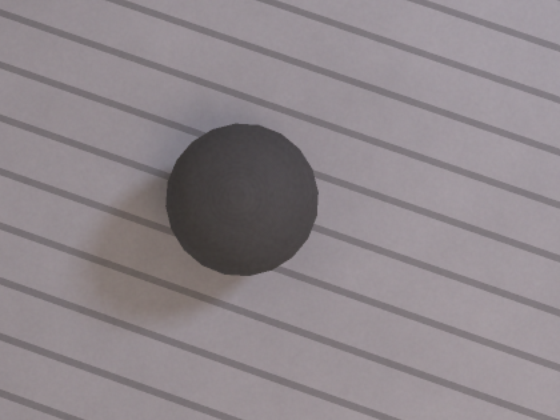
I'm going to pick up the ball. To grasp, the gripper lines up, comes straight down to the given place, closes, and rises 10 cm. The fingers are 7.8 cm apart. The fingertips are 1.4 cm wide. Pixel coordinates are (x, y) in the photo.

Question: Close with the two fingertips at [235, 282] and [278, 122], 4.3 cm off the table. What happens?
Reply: It's held firmly, and lifts cleanly.
